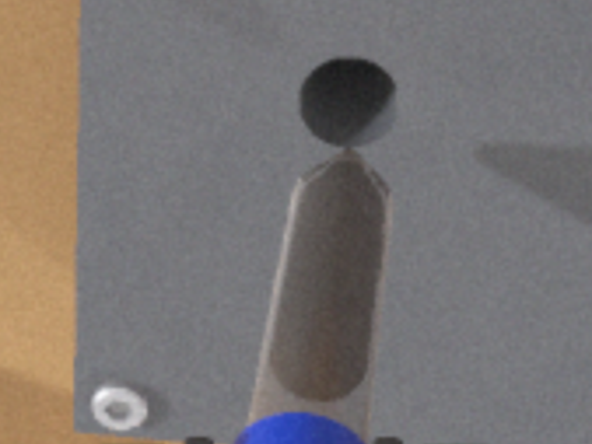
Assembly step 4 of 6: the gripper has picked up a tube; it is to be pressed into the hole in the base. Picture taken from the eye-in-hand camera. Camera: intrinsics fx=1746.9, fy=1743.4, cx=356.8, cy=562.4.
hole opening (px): (349, 103)
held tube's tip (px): (349, 159)
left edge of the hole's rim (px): (298, 102)
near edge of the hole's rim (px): (349, 56)
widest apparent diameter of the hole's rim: 101 px
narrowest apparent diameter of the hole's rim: 91 px
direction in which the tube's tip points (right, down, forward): [0.07, -0.67, 0.74]
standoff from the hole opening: 8.8 mm
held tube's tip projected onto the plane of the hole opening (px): (349, 115)
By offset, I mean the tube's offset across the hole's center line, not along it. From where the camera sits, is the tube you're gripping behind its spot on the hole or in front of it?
Behind
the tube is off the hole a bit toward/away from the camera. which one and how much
away, 1.4 mm
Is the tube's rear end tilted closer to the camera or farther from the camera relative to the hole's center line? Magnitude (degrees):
1° closer
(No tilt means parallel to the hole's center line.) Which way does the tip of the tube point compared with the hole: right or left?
Right
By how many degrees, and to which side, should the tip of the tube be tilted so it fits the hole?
4° to the left
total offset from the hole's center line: 1.4 mm
